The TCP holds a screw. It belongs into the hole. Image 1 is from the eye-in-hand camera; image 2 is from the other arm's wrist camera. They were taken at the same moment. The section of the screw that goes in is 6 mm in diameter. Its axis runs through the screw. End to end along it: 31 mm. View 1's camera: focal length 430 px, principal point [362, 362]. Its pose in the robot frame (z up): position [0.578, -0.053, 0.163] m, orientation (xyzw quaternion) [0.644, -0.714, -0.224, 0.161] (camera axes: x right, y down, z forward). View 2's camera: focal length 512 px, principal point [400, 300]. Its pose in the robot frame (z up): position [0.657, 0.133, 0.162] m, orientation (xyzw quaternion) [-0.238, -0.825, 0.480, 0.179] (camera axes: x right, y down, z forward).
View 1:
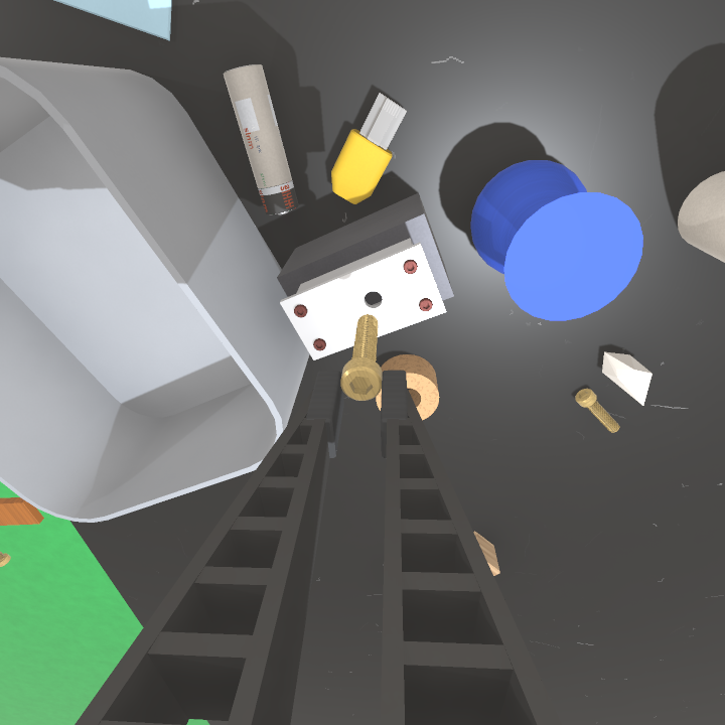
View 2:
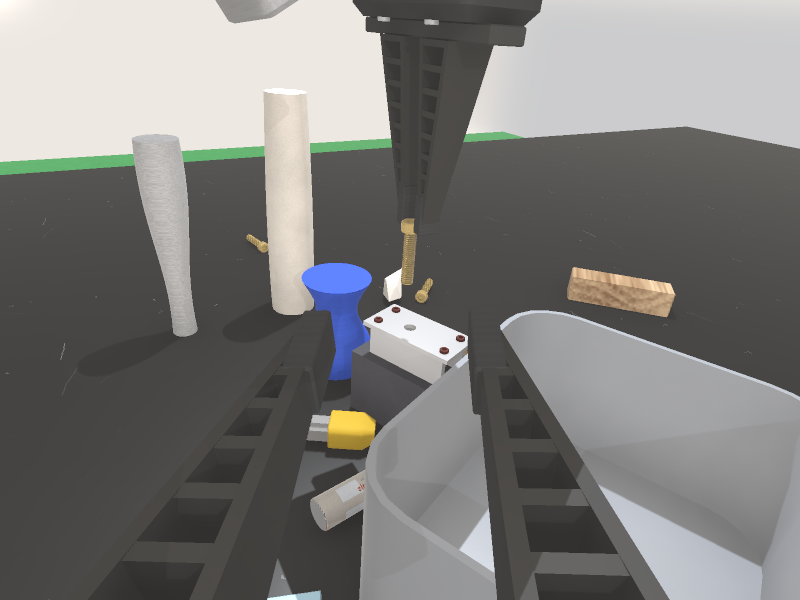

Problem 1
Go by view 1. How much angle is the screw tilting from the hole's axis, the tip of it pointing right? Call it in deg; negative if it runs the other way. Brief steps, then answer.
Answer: Tip at [367, 323]
30 mm back along its center line: [361, 383]
If it were straight, that would be at [361, 383]
The difference has a component of 0.0 px right
At about 4.47 px/mm, that's 0.0 / 4.47 = 0.0 mm
Its back end leans asin(0.0 / 30) = 0° that way
So: 0
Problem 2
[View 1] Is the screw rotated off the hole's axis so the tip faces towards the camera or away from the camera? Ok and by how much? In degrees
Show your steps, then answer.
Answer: Tip at [367, 323]
30 mm back along its center line: [361, 383]
If it were straight, that would be at [361, 383]
The difference has a component of 0.0 px towards the camera
At about 3.67 px/mm, that's 0.0 / 3.67 = 0.0 mm
Its back end leans asin(0.0 / 30) = 0° that way
So: 0 degrees
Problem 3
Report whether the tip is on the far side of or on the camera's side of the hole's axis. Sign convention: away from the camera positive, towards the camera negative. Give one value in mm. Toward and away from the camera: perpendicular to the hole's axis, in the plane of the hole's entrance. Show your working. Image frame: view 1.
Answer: View 1: tip at [367, 323], hole at [373, 299]
View 2: tip at [406, 282], hole at [410, 327]
Let g be the gap along the axis, d the offset away from view 1's camera, and s the offset to the right in view 1
s ≈ -0.9 mm
In view 1 it looks 6.7 mm out along the axis: 0.4 g + 0.92 d + 0.01 s = 6.7
In view 2 it looks 21.3 mm out along the axis: 0.85 g + 0.23 d + 0.46 s = 21.3
Solving: g = 26.7 mm, d = -4.3 mm
So: -4.3
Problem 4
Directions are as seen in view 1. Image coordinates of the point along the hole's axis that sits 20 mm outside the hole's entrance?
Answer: [370, 326]
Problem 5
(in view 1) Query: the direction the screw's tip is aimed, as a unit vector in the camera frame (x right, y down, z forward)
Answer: [0.06, -0.53, 0.85]
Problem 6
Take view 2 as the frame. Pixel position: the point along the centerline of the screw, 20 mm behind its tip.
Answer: [409, 243]
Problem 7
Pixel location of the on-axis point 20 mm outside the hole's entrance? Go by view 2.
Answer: [413, 292]
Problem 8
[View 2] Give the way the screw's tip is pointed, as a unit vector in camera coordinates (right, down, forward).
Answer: [-0.07, 0.88, 0.47]
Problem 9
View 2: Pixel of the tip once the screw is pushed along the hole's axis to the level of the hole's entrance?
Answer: [402, 329]
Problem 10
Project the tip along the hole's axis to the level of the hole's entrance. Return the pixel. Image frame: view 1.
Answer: [371, 287]
